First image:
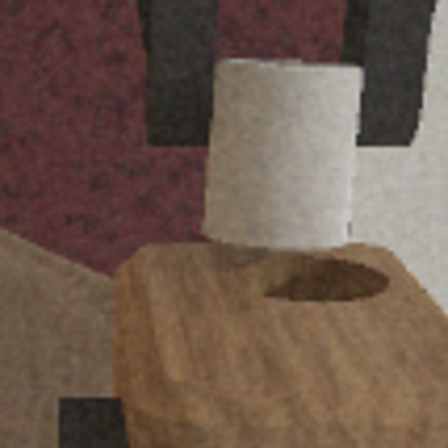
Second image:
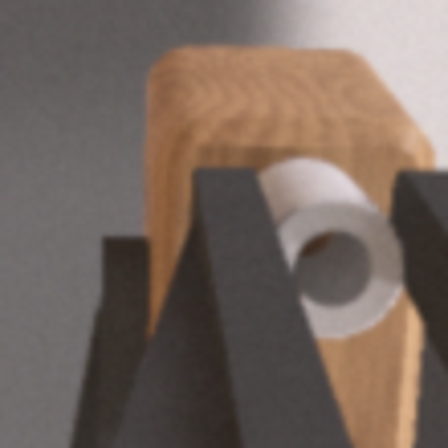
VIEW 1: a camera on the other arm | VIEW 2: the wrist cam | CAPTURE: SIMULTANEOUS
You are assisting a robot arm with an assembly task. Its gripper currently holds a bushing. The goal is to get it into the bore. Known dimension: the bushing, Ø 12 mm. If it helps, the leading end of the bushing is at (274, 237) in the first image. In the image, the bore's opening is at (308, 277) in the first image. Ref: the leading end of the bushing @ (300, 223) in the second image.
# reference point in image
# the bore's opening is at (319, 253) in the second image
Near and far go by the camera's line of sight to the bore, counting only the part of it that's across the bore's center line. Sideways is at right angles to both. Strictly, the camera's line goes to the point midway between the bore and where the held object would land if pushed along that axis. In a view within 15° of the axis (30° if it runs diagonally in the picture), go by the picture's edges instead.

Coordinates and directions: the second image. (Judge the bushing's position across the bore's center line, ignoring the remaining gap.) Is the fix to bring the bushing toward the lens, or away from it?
Away from the lens, 4.6 mm.
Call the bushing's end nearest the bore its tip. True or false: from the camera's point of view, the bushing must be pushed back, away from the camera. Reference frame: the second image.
True
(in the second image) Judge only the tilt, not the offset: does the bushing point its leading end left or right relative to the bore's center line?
Left
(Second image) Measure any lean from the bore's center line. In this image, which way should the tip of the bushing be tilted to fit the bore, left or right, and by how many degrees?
Right, 4 degrees
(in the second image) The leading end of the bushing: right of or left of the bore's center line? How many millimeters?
0.6 mm left
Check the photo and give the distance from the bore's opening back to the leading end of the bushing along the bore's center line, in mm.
2.4
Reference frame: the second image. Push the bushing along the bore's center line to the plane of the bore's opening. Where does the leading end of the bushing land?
(297, 214)
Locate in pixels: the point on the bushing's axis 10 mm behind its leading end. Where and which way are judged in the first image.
(284, 117)
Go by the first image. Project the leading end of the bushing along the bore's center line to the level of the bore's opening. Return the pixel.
(272, 264)
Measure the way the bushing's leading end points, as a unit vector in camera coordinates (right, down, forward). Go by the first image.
[-0.04, 0.97, 0.26]
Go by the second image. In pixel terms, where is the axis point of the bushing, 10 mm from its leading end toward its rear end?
(322, 253)
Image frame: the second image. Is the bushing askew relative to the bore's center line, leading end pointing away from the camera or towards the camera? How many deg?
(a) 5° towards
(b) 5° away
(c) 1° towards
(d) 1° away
b
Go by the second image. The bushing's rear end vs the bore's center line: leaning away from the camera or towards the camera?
Towards
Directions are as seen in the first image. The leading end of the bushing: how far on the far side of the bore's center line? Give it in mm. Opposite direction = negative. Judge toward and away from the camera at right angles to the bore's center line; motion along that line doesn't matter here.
+3.5
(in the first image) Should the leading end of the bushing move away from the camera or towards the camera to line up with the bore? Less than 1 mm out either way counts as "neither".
Towards
